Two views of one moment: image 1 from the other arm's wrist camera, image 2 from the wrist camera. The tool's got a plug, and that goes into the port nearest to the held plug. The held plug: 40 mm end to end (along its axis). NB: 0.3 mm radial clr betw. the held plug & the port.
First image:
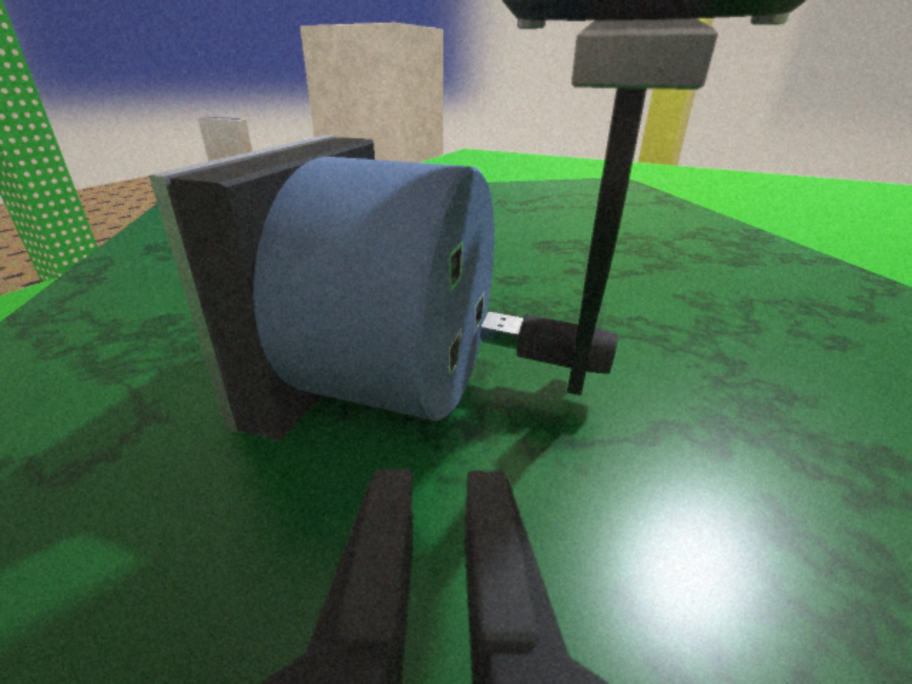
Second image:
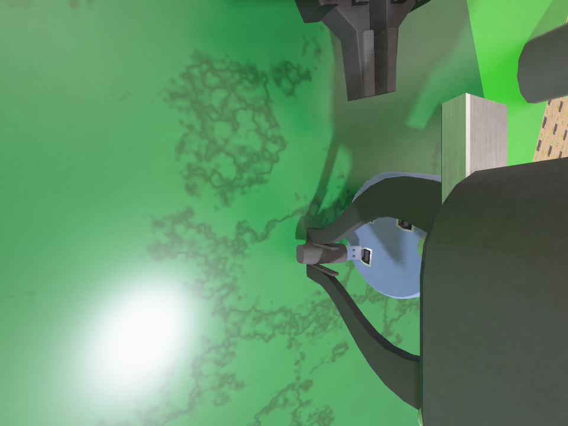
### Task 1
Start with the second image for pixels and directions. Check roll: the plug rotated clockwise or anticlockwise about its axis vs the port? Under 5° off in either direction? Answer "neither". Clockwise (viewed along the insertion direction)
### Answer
Anticlockwise
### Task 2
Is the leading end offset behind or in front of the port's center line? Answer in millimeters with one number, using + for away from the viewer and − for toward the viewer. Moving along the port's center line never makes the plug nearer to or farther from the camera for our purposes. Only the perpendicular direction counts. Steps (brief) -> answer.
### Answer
The second image: leading end at (357, 252), port at (365, 255)
The first image: leading end at (483, 327), port at (479, 312)
Let g be the gap along the axis, d the offset away from the second image's camera, and s the offset downward in the second image
s ≈ -2.7 mm
In the second image it looks 4.1 mm out along the axis: 0.76 g + 0.65 d + 0.01 s = 4.1
In the first image it looks 4.6 mm across the axis (down is positive): 0.67 d - 0.74 s = 4.6
Solving: g = 2.1 mm, d = 3.9 mm
Answer: 3.9
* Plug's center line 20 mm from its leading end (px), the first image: (546, 340)
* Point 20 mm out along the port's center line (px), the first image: (542, 322)
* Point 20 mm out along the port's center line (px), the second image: (337, 258)
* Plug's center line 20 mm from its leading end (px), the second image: (330, 253)
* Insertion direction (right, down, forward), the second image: [0.94, 0.00, 0.35]
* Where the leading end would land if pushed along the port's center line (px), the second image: (360, 251)
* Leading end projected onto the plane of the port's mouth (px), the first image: (477, 326)
